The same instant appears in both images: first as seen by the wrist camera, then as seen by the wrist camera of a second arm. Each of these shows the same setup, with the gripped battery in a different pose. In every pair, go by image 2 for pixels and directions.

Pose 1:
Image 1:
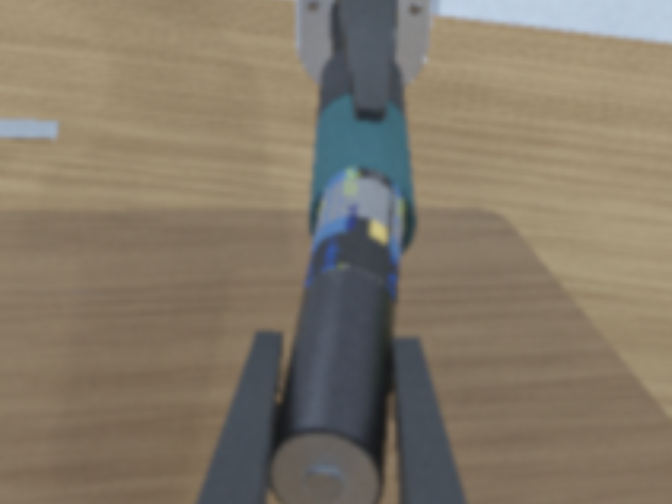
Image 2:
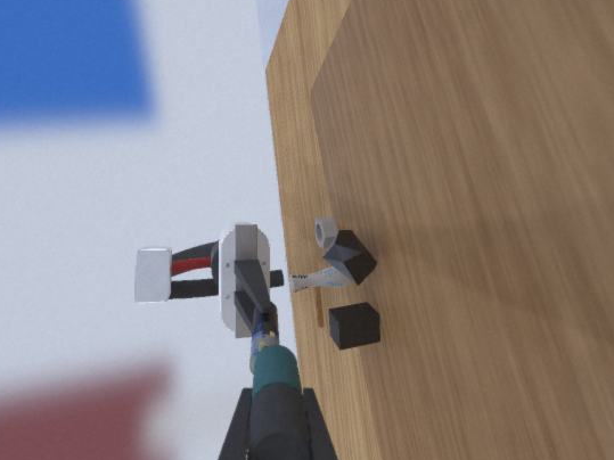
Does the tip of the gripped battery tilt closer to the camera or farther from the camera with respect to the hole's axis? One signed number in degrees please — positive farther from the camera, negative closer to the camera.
+5.5
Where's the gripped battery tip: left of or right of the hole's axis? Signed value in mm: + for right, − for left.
-6.1
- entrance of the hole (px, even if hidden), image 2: [275, 365]

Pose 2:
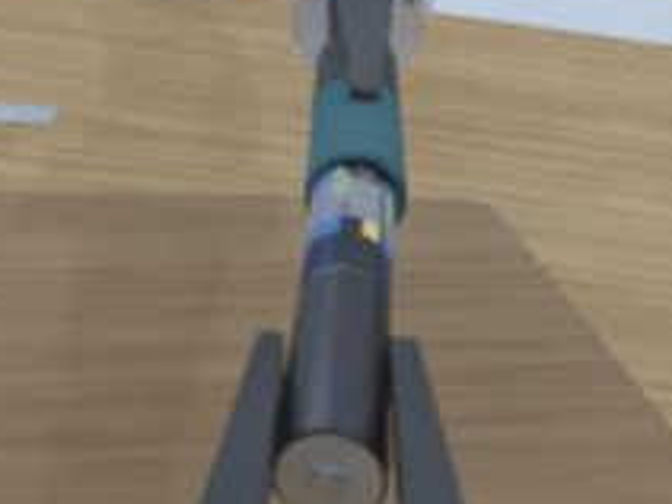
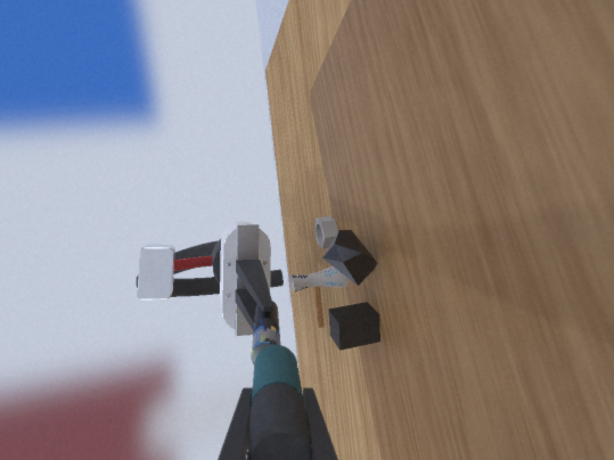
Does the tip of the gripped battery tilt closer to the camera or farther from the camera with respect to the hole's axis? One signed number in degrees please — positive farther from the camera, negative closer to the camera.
+2.8
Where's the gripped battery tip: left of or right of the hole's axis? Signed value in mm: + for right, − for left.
-5.4
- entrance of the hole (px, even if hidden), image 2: [275, 365]

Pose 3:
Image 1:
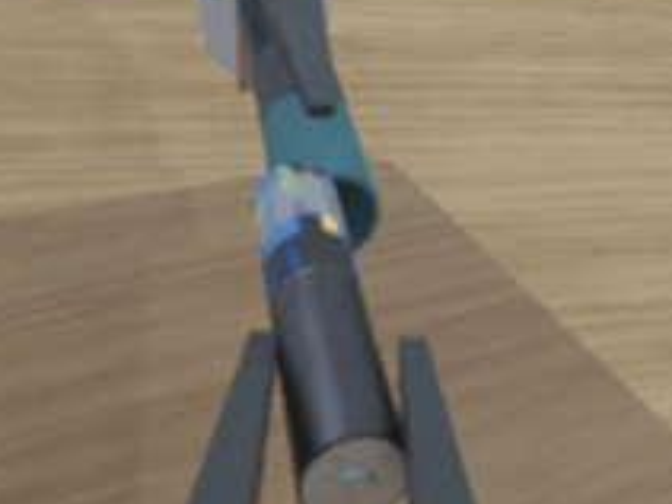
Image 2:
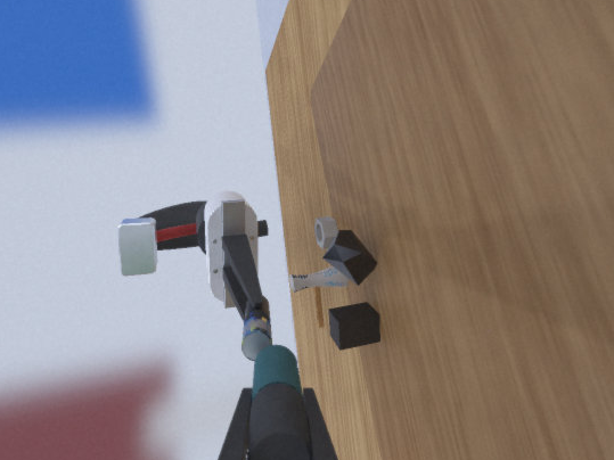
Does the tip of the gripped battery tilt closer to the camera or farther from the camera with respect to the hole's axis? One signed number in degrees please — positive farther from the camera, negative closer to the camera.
-0.1
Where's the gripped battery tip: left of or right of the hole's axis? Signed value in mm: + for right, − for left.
-11.0
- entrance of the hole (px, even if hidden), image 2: [275, 365]
